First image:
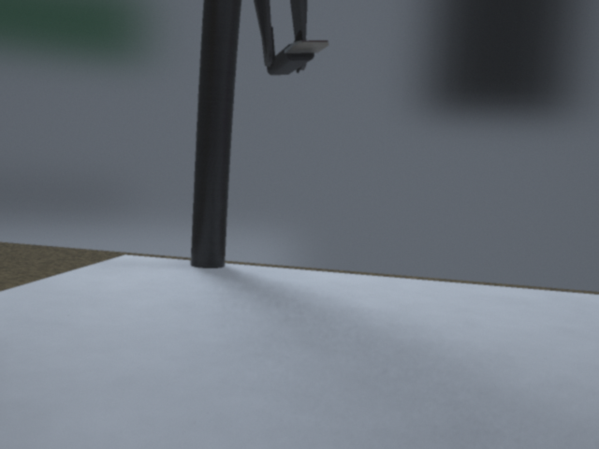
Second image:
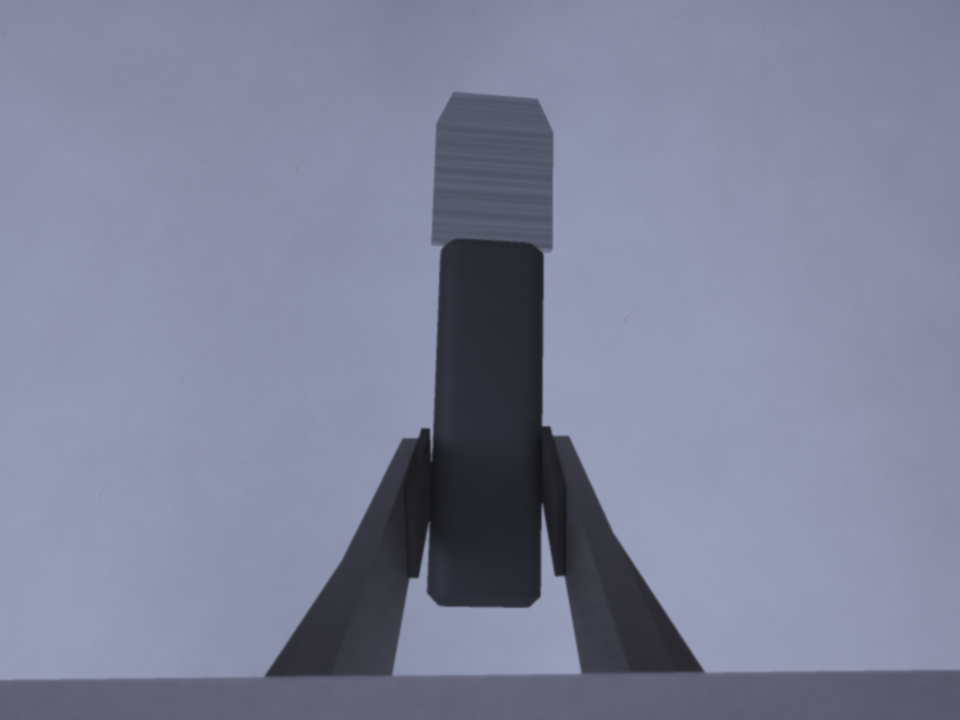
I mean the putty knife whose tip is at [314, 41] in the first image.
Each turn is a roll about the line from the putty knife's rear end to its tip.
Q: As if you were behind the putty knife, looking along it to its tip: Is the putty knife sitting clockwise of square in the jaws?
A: yes
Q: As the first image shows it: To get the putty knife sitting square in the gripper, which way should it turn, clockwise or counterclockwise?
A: clockwise
